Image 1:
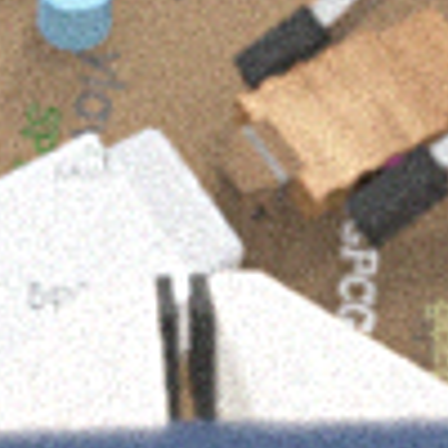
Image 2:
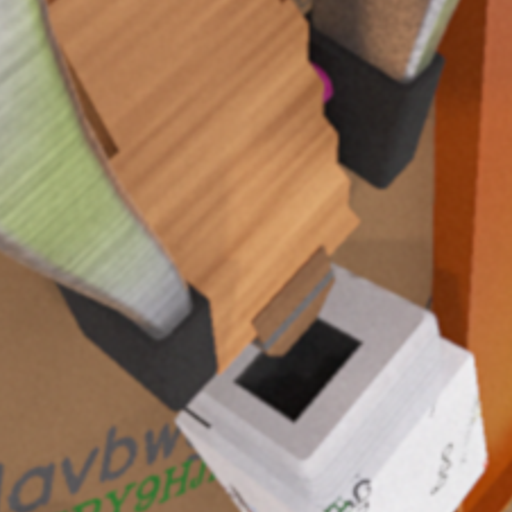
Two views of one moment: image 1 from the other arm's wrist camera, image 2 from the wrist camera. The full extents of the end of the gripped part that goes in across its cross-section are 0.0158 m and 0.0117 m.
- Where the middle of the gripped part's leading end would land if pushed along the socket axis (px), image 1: [188, 205]

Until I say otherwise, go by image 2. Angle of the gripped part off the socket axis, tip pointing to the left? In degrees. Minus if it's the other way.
0

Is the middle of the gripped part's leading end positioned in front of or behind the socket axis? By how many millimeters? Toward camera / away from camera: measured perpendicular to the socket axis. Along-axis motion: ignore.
0 mm

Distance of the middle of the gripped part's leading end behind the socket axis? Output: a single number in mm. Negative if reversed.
0
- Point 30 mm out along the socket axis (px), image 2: [248, 250]

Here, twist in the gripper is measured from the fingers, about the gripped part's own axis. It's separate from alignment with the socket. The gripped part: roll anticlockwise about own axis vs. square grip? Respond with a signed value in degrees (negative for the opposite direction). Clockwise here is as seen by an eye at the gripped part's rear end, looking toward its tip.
0
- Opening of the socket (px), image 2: [297, 362]
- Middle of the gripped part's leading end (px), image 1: [229, 183]
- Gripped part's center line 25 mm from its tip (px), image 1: [317, 135]
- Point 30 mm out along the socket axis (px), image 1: [296, 146]
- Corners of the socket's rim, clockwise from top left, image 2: [300, 310], [359, 343], [294, 419], [236, 381]
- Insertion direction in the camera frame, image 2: [0.28, 0.60, 0.75]
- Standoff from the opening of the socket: 11 mm
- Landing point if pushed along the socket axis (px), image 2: [301, 362]
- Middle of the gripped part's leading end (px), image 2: [285, 326]

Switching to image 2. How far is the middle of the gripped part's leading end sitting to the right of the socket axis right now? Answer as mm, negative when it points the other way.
1
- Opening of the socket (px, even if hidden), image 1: [187, 205]
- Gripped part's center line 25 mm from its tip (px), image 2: [240, 223]
